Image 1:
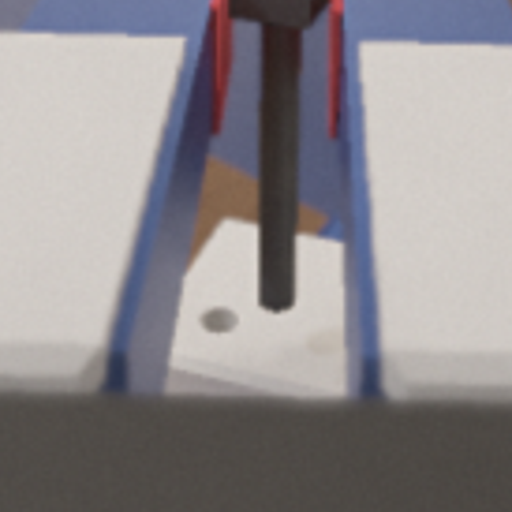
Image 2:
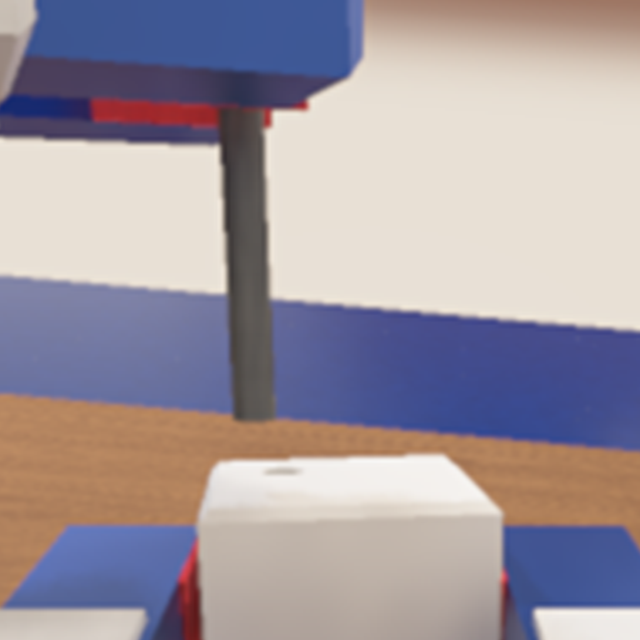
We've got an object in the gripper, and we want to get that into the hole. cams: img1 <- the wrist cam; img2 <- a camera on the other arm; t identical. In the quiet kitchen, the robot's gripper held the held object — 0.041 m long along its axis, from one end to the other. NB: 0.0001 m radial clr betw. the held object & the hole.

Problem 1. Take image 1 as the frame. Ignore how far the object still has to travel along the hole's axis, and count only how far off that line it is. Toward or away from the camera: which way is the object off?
Toward the camera

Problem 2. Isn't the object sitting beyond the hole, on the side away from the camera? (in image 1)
No

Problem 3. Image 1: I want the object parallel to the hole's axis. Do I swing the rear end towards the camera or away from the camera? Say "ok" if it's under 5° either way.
ok

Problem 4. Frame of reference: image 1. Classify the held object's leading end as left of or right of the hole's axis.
Right

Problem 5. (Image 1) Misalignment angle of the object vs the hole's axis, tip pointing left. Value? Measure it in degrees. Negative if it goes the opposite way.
0
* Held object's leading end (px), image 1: (276, 300)
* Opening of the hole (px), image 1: (220, 319)
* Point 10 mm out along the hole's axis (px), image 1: (219, 243)
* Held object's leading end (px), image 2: (254, 419)
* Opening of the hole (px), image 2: (282, 471)
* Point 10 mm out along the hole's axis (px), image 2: (278, 372)
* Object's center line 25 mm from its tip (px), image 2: (241, 131)
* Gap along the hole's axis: 6.3 mm
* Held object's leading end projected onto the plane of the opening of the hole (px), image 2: (257, 485)
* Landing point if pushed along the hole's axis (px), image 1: (275, 348)
